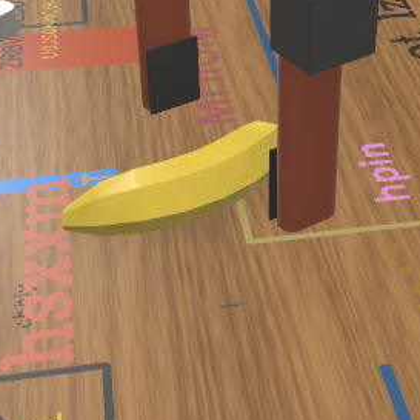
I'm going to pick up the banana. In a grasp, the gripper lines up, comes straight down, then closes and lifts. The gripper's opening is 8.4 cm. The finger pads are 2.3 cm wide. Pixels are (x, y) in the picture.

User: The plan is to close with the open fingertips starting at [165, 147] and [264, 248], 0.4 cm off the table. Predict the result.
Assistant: It's held firmly, and lifts cleanly.
